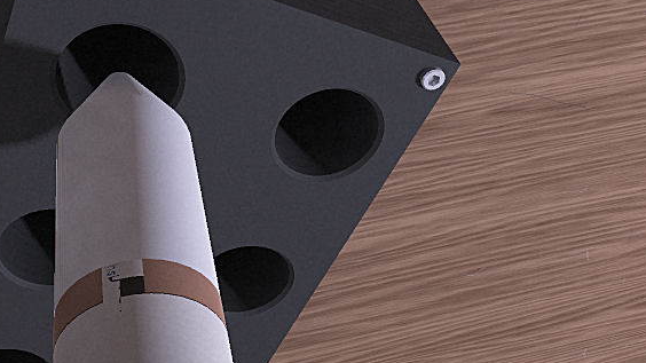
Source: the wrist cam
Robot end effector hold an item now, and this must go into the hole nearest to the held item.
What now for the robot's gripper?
It's lined up and straight, so slide it straight in.
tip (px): (119, 84)
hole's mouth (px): (118, 81)
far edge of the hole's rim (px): (124, 130)
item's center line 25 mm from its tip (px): (125, 153)
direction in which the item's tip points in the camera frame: [-0.21, -0.65, 0.73]
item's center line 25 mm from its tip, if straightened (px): (127, 153)
